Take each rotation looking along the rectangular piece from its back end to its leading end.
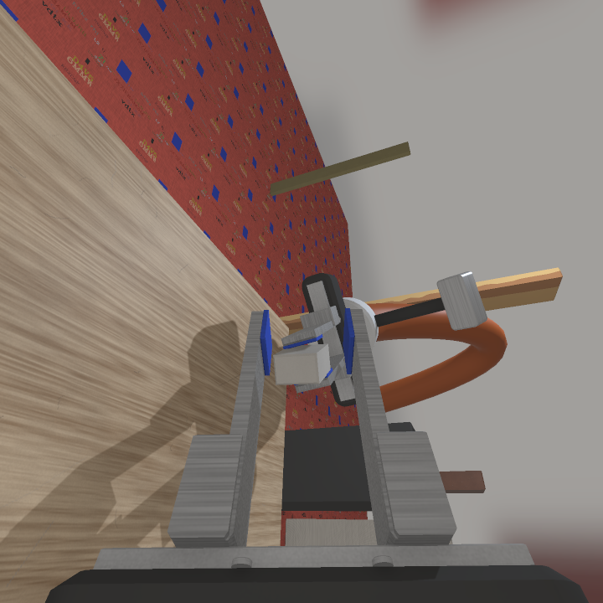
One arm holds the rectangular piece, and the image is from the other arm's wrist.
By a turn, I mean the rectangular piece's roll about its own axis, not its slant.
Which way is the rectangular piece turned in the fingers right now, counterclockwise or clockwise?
counterclockwise

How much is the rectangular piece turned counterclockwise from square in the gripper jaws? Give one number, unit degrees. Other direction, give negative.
11
